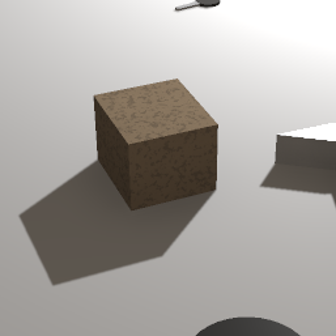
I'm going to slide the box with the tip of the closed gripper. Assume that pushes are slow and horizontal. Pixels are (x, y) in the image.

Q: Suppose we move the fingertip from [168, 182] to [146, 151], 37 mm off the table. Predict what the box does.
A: It slides, and turns clockwise by about 15° (seen from above).
